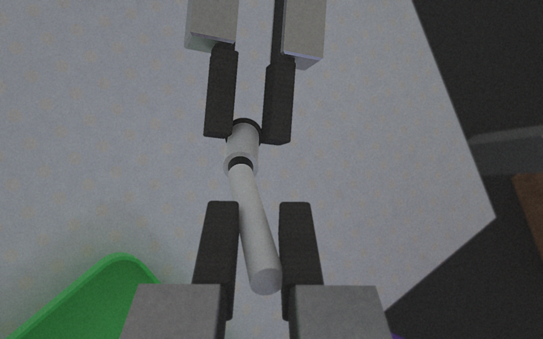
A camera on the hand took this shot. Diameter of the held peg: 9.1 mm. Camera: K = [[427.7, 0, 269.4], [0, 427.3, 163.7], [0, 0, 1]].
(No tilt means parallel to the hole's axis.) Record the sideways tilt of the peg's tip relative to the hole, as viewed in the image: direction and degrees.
Left, 10°
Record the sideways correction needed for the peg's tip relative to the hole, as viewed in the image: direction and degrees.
Right, 10°
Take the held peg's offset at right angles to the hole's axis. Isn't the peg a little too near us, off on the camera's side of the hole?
No
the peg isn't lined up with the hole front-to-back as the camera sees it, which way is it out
back, away from the camera
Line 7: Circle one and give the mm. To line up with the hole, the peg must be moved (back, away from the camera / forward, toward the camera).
Forward, toward the camera, 1.5 mm
